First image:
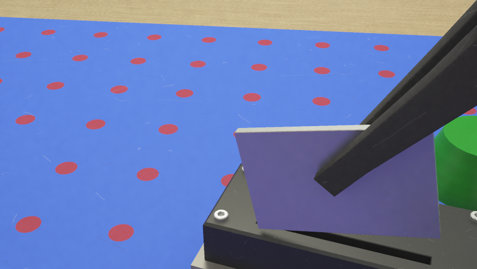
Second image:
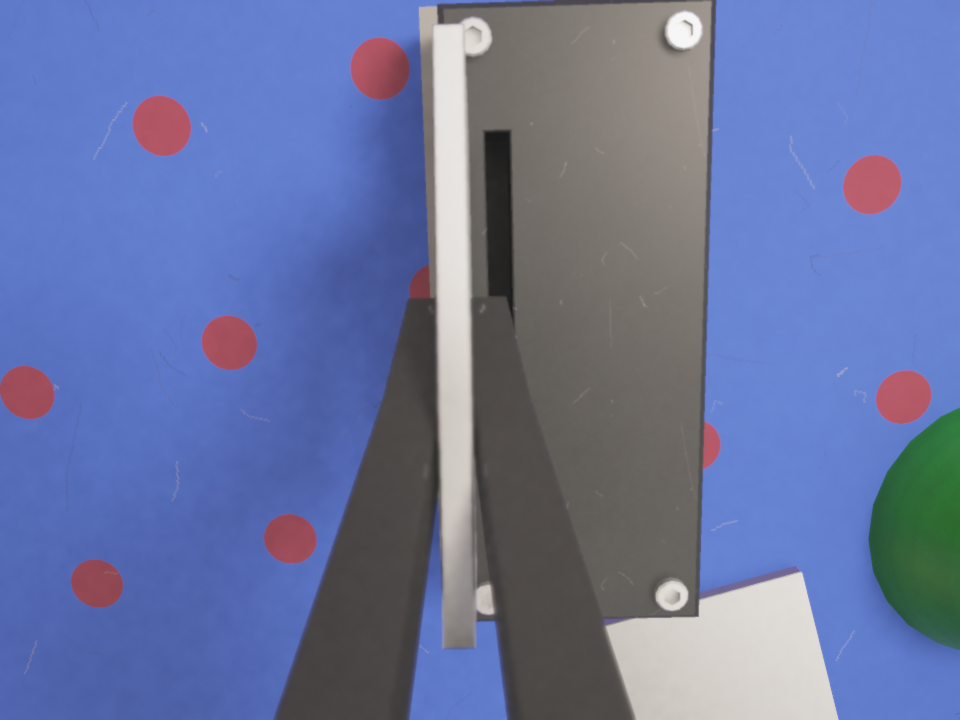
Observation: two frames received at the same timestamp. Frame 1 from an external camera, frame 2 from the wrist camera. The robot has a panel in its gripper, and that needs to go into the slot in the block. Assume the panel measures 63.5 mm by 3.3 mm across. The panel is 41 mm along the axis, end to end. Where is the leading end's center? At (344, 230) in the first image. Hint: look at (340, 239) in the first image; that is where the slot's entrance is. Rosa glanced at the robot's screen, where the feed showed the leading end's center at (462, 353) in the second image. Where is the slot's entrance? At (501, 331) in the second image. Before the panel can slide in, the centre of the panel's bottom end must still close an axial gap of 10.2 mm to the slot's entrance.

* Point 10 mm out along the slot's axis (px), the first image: (343, 218)
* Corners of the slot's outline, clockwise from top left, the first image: (259, 216), (431, 256), (430, 264), (256, 223)
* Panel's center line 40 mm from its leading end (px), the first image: (327, 130)
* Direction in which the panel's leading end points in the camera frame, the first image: [0.22, 0.87, 0.44]
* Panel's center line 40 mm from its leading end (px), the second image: (453, 331)
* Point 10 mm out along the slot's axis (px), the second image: (502, 341)
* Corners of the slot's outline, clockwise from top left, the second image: (484, 131), (509, 131), (517, 514), (494, 514)
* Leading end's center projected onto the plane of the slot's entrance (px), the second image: (464, 342)
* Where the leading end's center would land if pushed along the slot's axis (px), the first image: (341, 251)
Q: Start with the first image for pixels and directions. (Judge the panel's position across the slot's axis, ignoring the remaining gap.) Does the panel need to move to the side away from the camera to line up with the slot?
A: Yes
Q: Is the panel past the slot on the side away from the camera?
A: No
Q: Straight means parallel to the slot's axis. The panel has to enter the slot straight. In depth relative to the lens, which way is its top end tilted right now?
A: Away from the lens
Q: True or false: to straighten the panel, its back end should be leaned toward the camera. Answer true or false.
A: true
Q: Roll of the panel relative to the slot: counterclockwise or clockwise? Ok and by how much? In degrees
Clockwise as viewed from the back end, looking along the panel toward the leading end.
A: Clockwise, 0.4°
